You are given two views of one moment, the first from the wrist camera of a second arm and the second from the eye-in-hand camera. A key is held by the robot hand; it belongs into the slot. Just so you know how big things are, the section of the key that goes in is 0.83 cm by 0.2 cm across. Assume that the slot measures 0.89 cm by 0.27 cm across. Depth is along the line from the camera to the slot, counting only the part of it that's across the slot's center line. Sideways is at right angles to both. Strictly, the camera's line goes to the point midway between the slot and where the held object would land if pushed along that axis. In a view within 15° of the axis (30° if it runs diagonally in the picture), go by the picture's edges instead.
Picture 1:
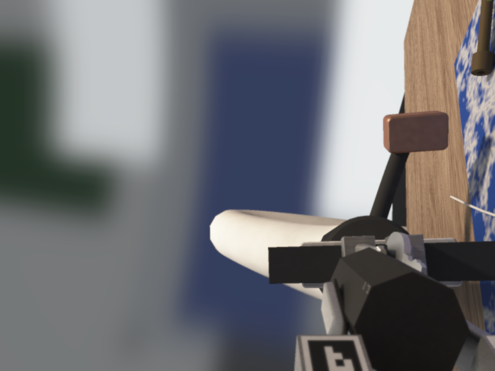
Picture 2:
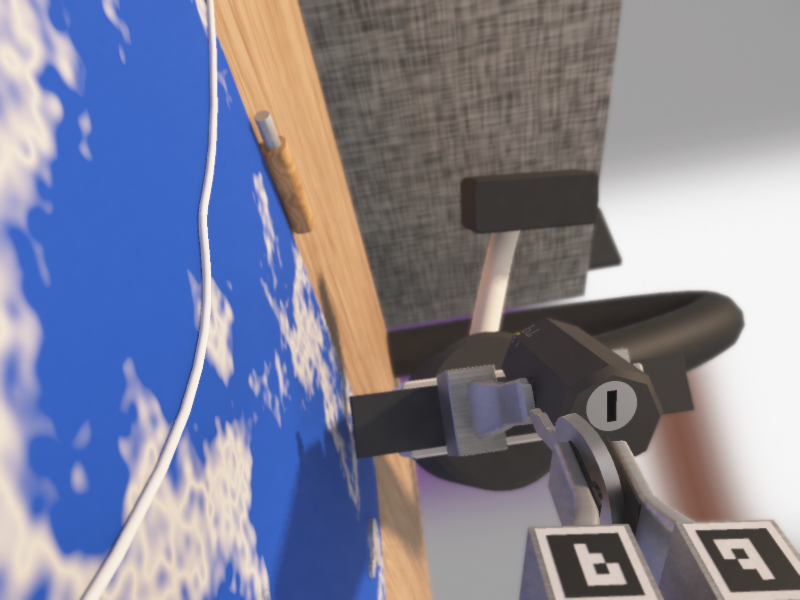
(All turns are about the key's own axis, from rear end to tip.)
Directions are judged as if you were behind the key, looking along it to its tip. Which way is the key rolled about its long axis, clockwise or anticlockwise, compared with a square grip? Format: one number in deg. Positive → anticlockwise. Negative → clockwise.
14

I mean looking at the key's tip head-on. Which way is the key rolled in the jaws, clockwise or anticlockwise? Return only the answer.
clockwise

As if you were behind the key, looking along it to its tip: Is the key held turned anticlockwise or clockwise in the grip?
anticlockwise

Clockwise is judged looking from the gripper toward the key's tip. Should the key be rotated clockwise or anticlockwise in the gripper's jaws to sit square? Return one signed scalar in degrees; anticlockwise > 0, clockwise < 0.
-14
